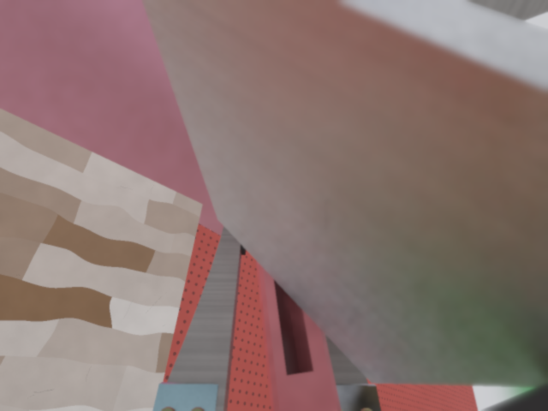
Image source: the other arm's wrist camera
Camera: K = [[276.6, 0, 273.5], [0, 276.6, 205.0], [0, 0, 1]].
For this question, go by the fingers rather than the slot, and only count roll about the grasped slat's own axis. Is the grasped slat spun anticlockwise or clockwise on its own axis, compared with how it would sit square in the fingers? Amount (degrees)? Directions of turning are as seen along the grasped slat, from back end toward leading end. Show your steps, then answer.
Across its leading end, its midline runs from [224, 214] to [378, 374]
Square in the fingers, that would run from [257, 198] to [337, 407]
So it's rolled about 24° anticlockwise
Answer: 24° anticlockwise

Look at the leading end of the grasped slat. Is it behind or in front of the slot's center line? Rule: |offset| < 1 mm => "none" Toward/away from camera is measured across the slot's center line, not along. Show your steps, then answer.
Leading end at [289, 282], slot at [281, 254]
Gap along the axis ≈ 0.6 mm
Pushed straight in, it lands at [289, 283]
Its miss has a component of 25.8 px toward the viewer
Scale that way ≈ 2.99 px/mm
Offset = 25.8 / 2.99 = 8.6 mm
Answer: In front

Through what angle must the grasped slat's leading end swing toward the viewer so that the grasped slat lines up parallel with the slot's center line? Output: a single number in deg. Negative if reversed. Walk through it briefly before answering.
If it were straight, the grasped slat would be seen about 19° from end-on
It's seen about 17° from end-on
Its back end leans 19 - 17 = 2° toward the viewer, so its leading end points away from the viewer
Answer: +2

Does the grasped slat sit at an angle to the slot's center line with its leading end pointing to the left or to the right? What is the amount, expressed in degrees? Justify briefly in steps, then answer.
Leading end at [289, 282]
50 mm back along its center line: [305, 185]
If it were straight, that would be at [316, 177]
The difference has a component of 9.0 px to the left
At about 6.44 px/mm, that's 9.0 / 6.44 = 1.4 mm
Its back end leans asin(1.4 / 50) = 2° that way, so its leading end points to the right
Answer: 2° right

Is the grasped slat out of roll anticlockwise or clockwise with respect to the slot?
Anticlockwise

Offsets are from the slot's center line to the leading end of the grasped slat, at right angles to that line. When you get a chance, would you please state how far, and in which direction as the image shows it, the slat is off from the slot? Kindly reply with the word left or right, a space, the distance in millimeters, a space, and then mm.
right 4.2 mm

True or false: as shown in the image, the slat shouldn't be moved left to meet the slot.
False

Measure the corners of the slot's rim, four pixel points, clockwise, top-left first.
[259, 177], [277, 175], [313, 371], [286, 375]

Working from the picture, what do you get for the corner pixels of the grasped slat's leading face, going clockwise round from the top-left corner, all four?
[217, 219], [231, 209], [384, 365], [371, 383]

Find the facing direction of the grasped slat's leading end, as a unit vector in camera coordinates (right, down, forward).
[0.00, 0.54, 0.84]
